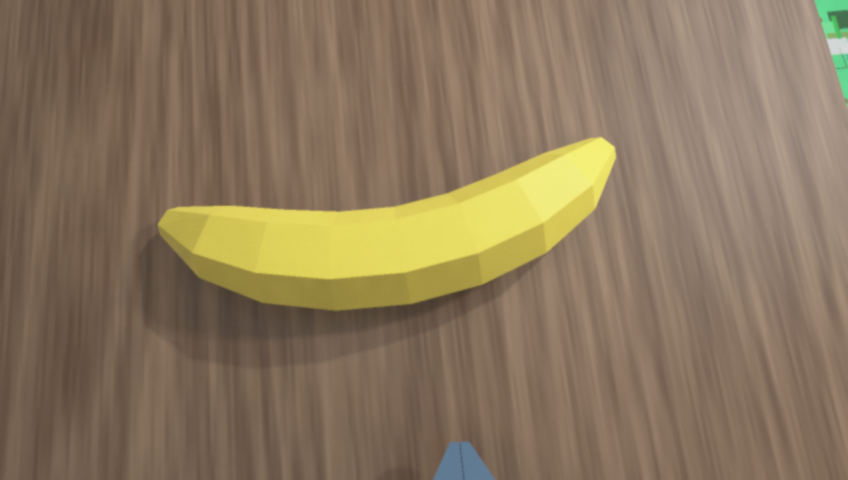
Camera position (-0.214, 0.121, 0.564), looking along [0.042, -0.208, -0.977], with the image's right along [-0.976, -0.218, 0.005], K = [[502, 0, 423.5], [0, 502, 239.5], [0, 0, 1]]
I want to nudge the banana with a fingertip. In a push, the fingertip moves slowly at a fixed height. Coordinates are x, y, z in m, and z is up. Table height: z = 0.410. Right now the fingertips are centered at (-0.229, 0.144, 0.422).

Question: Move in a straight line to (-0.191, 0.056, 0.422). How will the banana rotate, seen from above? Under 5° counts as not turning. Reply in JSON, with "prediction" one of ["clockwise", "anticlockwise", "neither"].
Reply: {"prediction": "anticlockwise"}

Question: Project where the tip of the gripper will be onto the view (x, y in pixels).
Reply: (395, 119)

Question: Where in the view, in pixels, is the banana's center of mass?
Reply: (399, 236)
